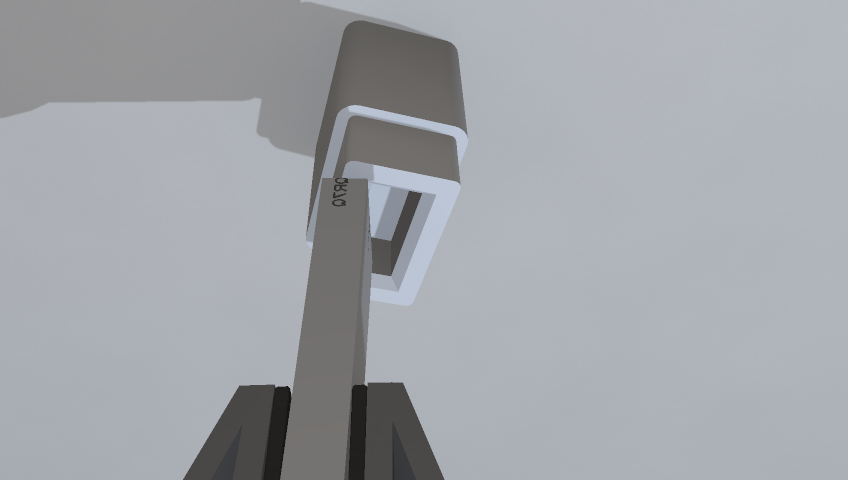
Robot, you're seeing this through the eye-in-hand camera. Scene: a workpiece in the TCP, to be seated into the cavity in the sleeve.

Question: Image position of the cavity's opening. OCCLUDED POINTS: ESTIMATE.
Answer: (382,239)
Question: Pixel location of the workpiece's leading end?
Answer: (348,221)
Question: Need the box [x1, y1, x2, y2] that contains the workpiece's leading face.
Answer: [322, 177, 372, 261]
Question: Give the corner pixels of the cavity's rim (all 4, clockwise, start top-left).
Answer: (372,190), (422,200), (391,283), (345,275)
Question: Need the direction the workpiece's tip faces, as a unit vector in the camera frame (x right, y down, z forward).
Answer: [0.00, -0.72, 0.70]
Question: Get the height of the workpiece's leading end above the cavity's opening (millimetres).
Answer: 1
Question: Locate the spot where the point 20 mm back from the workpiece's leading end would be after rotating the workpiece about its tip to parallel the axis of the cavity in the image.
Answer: (343,316)
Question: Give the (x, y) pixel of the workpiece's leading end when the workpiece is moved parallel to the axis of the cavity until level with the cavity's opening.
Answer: (349,215)
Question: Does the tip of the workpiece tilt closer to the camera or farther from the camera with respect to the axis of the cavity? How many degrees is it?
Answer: 2° closer
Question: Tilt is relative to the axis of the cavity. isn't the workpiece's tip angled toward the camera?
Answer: yes
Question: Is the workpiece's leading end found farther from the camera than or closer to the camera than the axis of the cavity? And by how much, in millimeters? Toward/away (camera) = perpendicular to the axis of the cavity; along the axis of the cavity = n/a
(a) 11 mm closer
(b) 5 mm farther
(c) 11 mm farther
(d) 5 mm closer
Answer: d
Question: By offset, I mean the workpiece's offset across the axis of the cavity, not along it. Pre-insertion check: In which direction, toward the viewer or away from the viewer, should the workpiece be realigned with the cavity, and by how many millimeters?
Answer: Away from the viewer, 5 mm
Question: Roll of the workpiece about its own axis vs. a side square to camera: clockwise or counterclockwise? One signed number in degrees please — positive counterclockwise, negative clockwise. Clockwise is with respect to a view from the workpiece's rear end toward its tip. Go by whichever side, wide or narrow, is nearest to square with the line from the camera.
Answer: 7
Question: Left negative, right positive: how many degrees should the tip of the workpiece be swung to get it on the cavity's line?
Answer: -2°
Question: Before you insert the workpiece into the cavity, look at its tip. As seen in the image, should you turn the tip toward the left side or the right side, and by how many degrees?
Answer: The left side, 2 degrees
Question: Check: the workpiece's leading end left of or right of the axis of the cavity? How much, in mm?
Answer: 6 mm left
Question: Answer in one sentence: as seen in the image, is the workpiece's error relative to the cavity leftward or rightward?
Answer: Its error is leftward.
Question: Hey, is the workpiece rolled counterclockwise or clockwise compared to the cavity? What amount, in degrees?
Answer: 16° counterclockwise
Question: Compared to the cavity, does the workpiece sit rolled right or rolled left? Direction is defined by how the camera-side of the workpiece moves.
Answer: Left
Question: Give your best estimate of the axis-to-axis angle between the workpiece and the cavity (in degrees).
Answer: 2
